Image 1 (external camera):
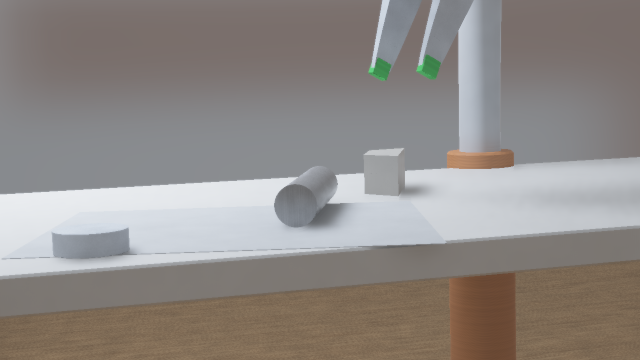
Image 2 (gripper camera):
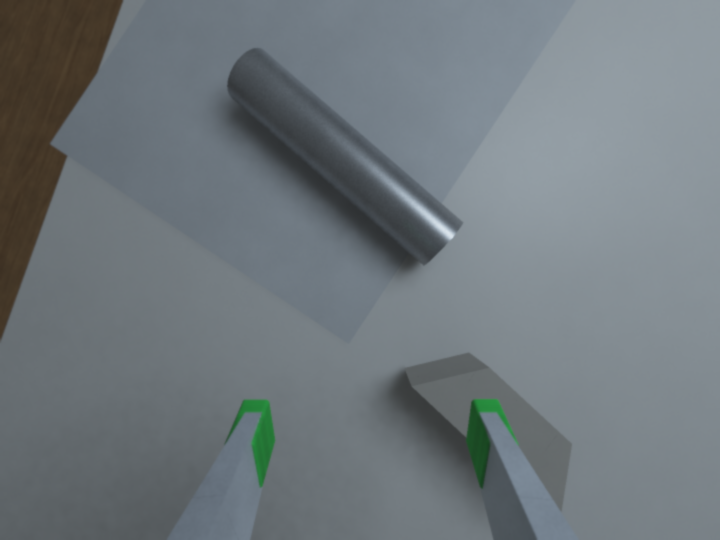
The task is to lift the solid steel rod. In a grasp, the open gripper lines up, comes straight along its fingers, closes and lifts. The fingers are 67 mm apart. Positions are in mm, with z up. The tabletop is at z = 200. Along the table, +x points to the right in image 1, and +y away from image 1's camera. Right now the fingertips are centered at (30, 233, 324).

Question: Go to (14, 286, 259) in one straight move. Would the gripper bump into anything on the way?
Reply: No.
